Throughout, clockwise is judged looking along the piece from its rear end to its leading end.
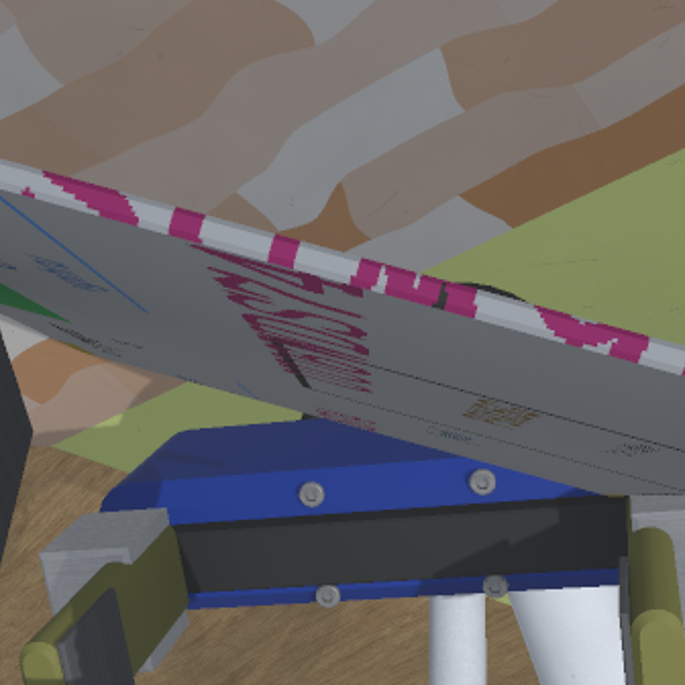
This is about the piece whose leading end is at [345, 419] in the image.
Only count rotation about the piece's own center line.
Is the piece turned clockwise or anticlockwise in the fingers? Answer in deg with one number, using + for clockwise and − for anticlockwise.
14
